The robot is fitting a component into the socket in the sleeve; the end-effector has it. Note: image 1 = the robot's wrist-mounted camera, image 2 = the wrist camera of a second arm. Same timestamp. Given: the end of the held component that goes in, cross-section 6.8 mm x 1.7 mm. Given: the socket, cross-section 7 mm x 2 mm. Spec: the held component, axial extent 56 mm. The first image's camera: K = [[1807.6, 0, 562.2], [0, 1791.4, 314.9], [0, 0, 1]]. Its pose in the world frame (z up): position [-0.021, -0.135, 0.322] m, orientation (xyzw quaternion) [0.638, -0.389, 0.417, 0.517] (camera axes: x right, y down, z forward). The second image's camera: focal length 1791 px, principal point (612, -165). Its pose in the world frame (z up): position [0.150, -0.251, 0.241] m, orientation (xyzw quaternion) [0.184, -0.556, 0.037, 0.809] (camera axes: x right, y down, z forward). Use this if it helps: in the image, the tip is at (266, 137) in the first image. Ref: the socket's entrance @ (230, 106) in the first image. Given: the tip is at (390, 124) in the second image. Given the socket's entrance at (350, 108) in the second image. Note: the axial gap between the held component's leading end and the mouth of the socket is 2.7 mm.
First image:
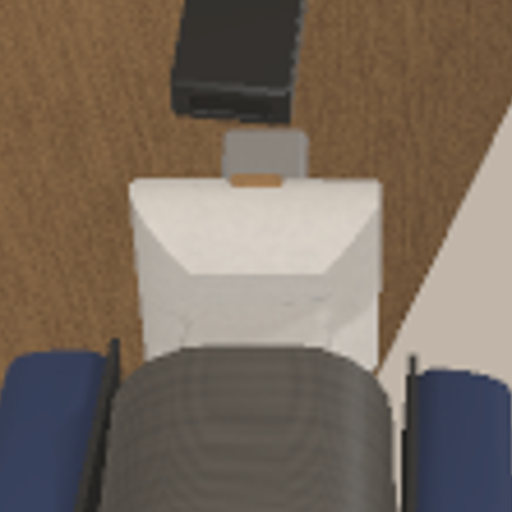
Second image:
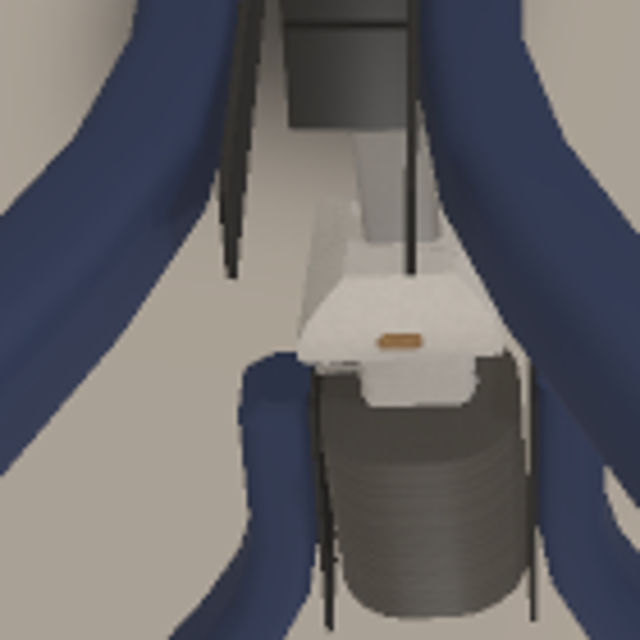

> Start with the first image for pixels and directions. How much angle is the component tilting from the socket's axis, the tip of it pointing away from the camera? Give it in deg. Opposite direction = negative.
15.3

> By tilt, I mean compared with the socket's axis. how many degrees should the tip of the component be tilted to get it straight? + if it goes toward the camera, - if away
+15.3°

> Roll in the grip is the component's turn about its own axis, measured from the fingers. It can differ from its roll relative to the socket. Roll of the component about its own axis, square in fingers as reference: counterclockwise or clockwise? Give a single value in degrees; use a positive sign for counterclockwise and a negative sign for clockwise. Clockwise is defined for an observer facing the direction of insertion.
2.0

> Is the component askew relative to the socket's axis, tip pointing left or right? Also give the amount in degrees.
left, 3.2°

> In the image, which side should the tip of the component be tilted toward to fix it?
Right
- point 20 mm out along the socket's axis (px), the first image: (198, 308)
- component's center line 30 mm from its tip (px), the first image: (255, 397)
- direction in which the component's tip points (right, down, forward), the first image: [-0.09, -0.68, 0.73]
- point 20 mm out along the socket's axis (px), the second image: (355, 234)
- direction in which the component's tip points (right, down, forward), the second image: [-0.02, -0.84, -0.53]
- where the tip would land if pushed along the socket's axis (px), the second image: (390, 106)
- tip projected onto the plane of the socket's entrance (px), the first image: (269, 112)
